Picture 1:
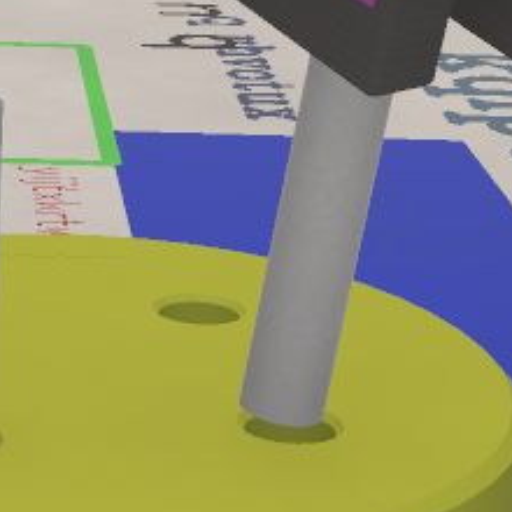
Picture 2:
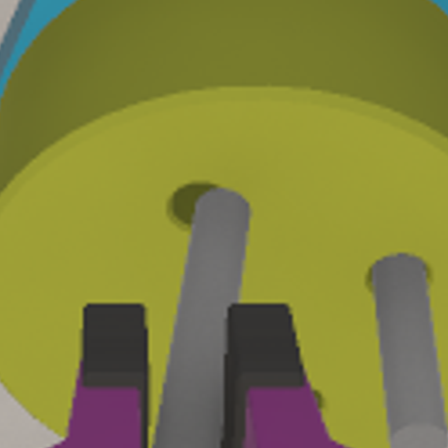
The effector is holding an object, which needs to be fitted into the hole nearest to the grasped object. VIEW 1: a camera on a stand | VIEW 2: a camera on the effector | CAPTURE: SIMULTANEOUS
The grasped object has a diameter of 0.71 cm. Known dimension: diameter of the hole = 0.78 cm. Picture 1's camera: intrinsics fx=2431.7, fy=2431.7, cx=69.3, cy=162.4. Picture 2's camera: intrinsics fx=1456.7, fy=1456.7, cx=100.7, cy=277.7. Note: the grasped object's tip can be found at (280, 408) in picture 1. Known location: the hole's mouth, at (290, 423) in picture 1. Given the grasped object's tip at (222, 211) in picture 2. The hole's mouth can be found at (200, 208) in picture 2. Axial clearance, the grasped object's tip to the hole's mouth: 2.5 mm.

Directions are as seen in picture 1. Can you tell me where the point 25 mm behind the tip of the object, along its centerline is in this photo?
(341, 124)
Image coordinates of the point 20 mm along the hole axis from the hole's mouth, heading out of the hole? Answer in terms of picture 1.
(306, 197)
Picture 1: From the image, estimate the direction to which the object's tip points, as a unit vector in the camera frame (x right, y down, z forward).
[-0.17, 0.94, 0.28]
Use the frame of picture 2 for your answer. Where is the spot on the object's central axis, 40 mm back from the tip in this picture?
(188, 432)
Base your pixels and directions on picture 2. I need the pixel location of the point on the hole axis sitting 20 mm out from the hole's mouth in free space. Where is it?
(198, 318)
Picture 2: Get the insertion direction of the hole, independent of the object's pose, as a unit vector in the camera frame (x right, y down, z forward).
[0.06, -0.70, 0.71]
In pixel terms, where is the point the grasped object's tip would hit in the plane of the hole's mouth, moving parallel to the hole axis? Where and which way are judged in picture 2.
(223, 198)
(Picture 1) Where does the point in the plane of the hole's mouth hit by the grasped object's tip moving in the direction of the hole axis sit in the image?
(278, 436)
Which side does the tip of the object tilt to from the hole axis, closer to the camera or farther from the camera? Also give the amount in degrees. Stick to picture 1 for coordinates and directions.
0°
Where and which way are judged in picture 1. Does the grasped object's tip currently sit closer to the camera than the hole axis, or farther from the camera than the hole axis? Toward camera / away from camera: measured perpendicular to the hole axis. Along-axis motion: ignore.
closer
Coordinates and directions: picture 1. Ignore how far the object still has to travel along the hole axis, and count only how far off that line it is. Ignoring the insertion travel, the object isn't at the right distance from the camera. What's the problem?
It's too close to the camera.
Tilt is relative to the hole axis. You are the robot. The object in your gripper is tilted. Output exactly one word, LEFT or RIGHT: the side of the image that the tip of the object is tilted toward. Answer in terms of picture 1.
LEFT
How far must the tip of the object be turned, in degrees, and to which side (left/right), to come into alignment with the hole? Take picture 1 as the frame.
7 degrees, right
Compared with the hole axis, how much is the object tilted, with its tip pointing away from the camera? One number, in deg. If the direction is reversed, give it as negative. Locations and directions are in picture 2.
5
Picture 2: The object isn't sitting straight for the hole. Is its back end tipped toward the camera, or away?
Toward
